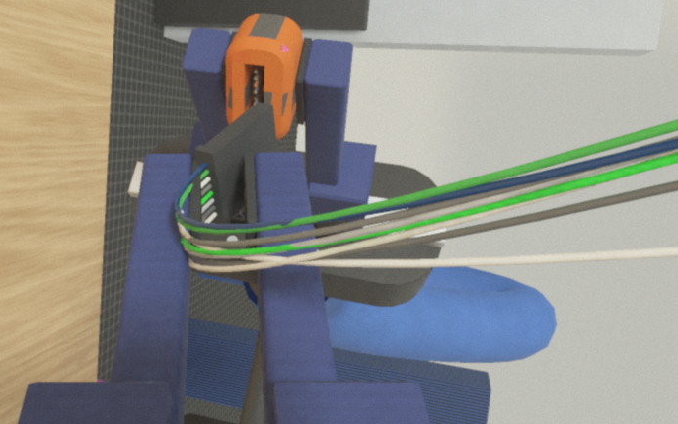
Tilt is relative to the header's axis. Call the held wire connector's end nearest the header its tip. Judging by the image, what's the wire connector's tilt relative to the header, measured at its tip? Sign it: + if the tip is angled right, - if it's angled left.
20°
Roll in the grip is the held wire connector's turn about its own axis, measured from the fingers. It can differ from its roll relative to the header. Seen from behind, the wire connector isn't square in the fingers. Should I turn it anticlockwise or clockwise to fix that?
clockwise
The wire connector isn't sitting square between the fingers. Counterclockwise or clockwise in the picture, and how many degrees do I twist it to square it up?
Clockwise, 9°
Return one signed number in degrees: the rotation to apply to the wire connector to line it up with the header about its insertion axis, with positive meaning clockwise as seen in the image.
9
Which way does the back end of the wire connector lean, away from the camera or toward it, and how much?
Away from the camera, 6 degrees.
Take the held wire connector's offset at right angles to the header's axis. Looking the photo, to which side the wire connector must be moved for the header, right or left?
Left
